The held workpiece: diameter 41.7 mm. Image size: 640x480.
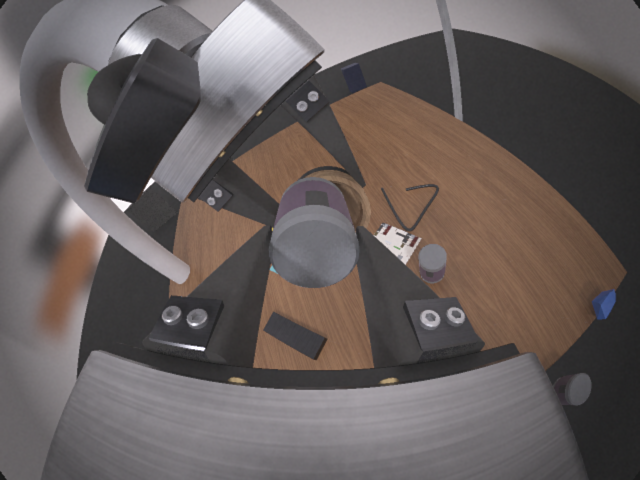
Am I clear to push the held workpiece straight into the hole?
Not yet. Move the held workpiece 10.5 mm right and 9.0 mm farther from the camera. Then guide it straight in.
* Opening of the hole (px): (329, 216)
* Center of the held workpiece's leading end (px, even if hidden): (312, 207)
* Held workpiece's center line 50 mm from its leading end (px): (314, 252)
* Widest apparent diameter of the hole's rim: 69 px
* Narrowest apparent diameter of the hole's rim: 61 px
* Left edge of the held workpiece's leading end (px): (283, 209)
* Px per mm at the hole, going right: 1.5
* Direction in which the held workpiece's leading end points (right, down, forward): [-0.04, -0.53, 0.85]
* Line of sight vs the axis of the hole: 27.8 degrees
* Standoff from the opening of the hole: 3.9 mm
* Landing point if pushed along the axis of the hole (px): (312, 204)
